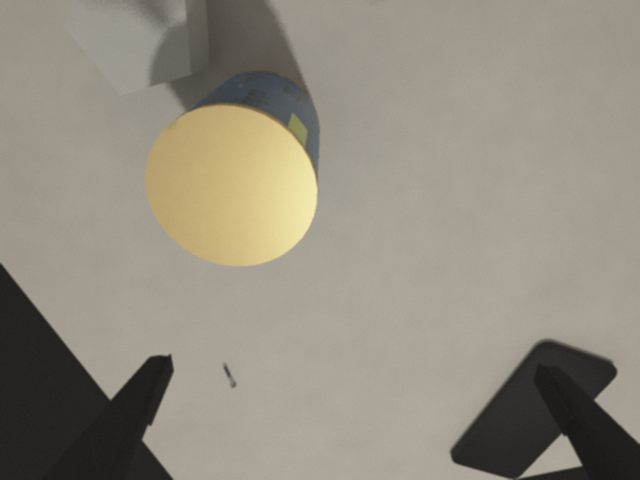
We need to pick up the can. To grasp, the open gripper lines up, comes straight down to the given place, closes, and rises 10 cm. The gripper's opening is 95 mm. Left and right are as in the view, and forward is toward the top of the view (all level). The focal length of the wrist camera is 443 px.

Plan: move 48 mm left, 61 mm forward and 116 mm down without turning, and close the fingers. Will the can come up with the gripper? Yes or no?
No

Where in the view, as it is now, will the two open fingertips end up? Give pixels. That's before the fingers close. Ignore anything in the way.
(122, 63) and (342, 69)

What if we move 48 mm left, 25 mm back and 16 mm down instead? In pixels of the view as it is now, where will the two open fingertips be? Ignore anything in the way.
(51, 385) and (347, 393)

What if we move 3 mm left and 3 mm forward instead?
(159, 353) and (526, 362)

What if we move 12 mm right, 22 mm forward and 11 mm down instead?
(217, 269) and (580, 279)

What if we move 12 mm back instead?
(179, 396) and (524, 405)

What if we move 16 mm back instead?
(181, 405) and (522, 414)
